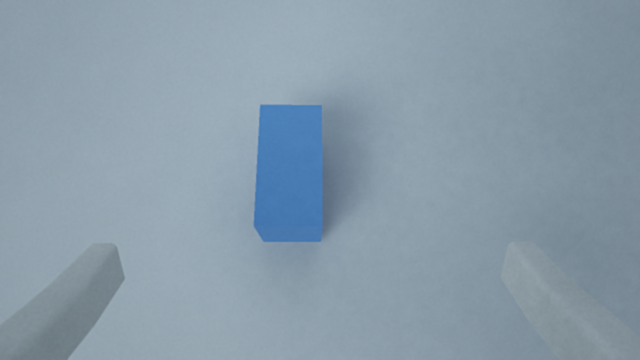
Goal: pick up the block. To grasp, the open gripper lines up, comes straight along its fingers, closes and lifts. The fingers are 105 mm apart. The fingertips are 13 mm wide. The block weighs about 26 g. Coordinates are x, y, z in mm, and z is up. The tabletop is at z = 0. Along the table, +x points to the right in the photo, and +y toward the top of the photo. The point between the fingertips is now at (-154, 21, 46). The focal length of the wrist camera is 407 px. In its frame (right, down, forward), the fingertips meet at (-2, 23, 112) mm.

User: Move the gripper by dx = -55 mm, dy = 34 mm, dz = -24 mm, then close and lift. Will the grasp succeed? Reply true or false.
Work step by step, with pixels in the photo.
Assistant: Open fingertips: (10, 175) and (307, 175)
Their height above the table: 22 mm
Way in: a finger hits the block at (322, 212).
Answer: false

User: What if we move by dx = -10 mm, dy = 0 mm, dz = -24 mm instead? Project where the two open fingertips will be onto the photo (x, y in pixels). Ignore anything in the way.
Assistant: (124, 272) and (442, 271)

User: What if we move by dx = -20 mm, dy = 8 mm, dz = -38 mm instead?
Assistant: (116, 253) and (401, 252)

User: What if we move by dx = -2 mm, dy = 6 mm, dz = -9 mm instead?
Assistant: (132, 246) and (483, 245)

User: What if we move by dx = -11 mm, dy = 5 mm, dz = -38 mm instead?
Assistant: (140, 263) and (428, 262)

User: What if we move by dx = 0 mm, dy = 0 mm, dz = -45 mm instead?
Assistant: (174, 279) and (452, 277)

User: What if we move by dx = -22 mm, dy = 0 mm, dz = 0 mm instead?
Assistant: (38, 262) and (422, 261)

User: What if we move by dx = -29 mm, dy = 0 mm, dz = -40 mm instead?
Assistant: (89, 277) and (376, 276)
